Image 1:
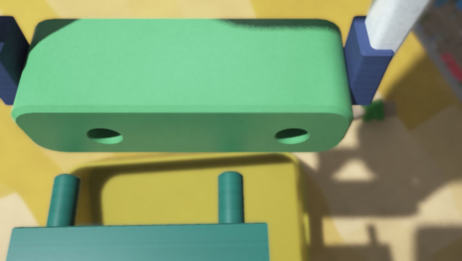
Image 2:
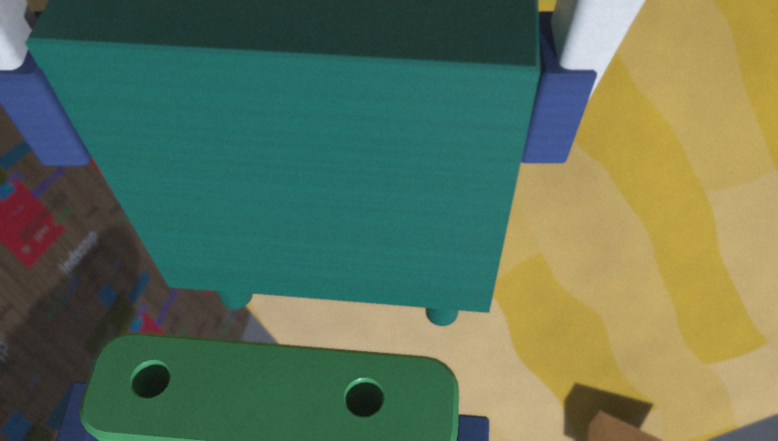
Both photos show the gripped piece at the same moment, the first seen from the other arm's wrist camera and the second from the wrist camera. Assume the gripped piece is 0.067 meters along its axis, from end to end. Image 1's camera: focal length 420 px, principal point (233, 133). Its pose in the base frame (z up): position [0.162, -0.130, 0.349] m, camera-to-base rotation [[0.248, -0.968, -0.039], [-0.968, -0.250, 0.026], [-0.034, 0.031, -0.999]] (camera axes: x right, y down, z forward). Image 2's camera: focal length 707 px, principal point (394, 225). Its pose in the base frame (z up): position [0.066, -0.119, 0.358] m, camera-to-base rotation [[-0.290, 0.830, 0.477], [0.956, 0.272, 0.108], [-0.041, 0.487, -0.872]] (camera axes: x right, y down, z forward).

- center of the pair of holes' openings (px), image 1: (198, 136)
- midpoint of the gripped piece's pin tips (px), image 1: (149, 175)
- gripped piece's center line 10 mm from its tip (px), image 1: (146, 217)
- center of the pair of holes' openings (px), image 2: (256, 388)
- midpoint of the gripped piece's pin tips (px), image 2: (338, 304)
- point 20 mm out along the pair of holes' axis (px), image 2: (234, 343)
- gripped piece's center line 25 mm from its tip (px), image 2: (325, 230)
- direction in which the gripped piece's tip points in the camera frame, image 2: [0.02, 0.55, 0.83]
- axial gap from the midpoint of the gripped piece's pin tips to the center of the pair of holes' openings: 2.3 mm
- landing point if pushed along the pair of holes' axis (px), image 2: (339, 309)
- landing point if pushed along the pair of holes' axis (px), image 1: (150, 166)
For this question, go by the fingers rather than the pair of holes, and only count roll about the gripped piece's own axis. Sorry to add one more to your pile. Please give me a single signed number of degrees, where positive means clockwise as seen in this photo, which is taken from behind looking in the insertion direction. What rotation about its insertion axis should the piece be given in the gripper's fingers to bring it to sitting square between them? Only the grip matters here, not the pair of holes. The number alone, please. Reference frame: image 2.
-6
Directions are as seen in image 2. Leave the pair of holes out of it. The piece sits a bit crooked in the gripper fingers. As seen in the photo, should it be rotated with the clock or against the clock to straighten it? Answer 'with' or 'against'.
against
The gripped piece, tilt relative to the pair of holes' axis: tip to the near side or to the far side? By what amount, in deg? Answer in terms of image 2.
2° to the near side
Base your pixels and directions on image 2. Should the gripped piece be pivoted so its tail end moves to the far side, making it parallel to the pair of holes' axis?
no
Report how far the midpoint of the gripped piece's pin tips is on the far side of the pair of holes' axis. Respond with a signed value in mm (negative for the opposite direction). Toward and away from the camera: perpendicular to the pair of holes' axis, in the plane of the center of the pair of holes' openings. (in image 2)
9.8
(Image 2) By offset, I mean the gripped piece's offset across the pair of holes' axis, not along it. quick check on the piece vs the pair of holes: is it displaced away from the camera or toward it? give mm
away from the camera, 9.8 mm
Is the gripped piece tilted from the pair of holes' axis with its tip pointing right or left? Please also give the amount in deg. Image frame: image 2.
1° right
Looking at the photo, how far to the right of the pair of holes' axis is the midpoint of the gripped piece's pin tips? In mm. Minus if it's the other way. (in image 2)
18.1
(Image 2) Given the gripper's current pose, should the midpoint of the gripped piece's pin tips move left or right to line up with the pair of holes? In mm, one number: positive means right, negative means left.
-18.1
